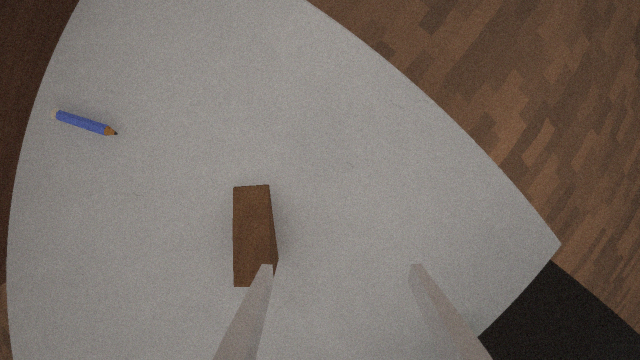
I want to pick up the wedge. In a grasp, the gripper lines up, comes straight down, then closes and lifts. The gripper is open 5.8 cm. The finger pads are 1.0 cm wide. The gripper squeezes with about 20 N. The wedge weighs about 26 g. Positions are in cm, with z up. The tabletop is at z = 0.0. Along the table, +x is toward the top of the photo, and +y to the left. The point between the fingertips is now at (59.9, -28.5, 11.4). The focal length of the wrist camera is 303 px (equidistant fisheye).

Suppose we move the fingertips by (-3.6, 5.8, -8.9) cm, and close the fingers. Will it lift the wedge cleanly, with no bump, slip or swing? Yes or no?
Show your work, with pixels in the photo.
Open fingertips: (218, 248) and (293, 251)
Their height above the table: 2.6 cm
Way in: clear.
The fingers overlap it by 0.8 cm from their tips.
Width at the pads: 2.8 cm
Once gripped, the pads press on it head-on.
Weight: about 26 g
Center of mass: (254, 242), 0.2 cm horizontally from the middle of where it's gripped
The pads can hold that.
Answer: Yes

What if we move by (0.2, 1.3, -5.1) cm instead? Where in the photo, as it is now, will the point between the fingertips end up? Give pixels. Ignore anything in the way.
(313, 224)

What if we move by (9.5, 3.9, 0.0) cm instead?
(238, 34)

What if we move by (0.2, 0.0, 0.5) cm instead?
(343, 276)

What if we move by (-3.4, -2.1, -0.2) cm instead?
(383, 328)
